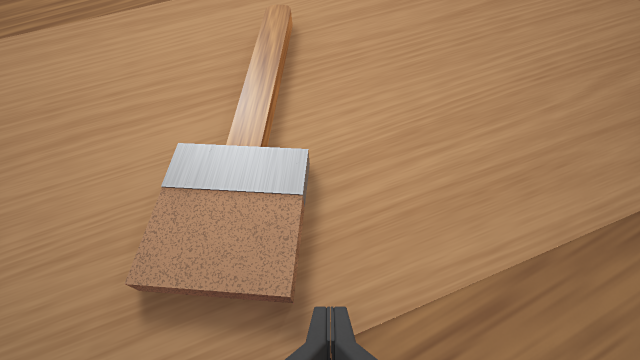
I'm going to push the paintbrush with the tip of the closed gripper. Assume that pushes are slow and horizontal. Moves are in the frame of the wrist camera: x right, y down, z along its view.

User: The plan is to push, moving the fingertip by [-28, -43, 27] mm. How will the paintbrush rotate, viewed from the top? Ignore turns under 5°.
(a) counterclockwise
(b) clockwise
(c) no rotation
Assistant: b
